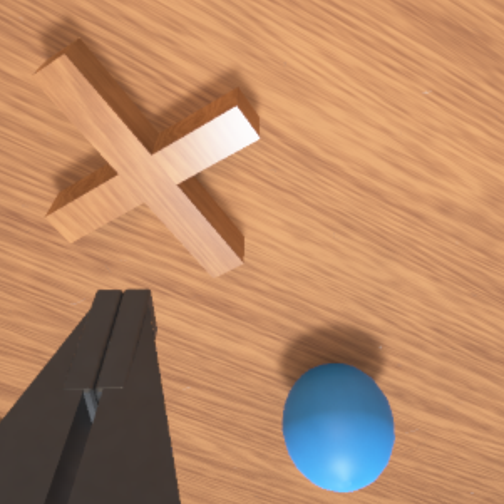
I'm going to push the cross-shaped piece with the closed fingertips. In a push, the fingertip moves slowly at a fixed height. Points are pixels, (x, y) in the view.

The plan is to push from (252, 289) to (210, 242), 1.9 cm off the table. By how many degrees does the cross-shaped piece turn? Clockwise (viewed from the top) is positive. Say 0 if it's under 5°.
0
